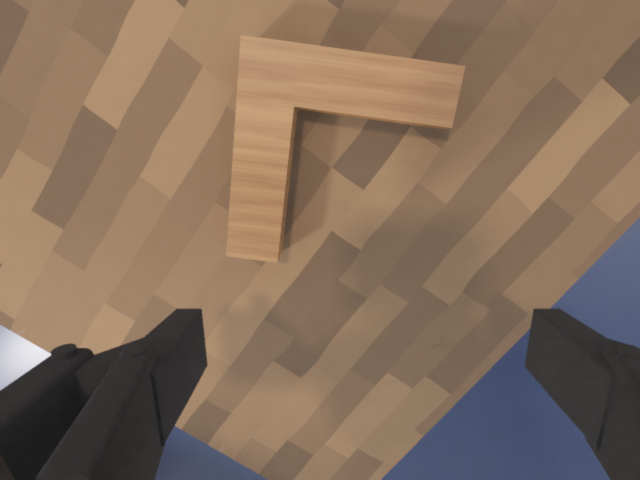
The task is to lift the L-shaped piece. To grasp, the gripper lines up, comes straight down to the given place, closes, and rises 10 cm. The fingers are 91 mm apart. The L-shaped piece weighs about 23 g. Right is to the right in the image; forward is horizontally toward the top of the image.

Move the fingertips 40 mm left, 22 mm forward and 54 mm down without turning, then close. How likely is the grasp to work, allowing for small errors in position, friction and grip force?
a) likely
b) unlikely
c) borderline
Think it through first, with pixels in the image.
Open fingertips: (146, 220) and (368, 219)
Their height above the table: 2 mm
Way in: clear.
The fingers overlap it by 13 mm from their tips.
Width at the pads: 22 mm
Once gripped, the pads press on it head-on.
Weight: about 23 g
Center of mass: (309, 129), 41 mm horizontally from the middle of where it's gripped
The pads can hold that.
Answer: a
